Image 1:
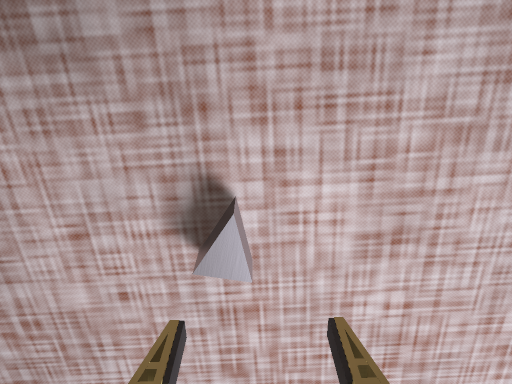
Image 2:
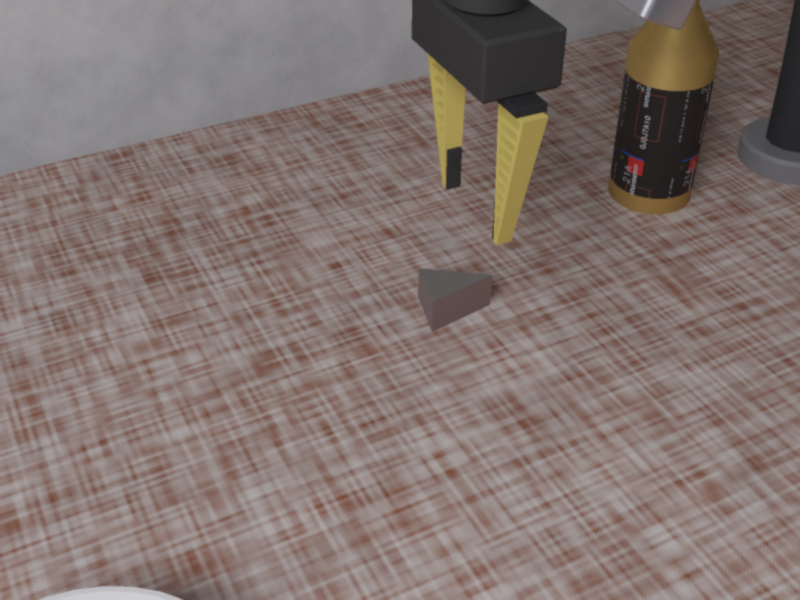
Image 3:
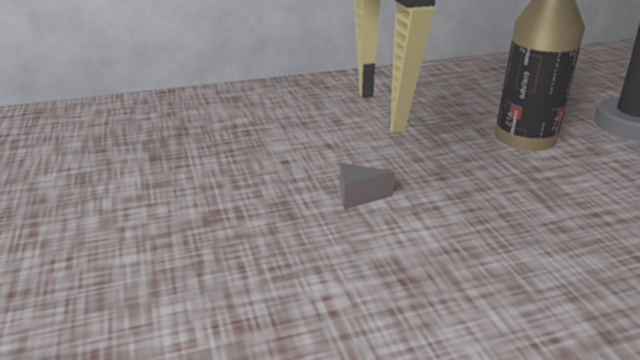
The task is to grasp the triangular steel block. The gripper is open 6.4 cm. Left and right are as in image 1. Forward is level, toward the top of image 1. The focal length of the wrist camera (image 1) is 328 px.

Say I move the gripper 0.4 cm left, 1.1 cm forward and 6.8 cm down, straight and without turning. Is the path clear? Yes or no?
Yes
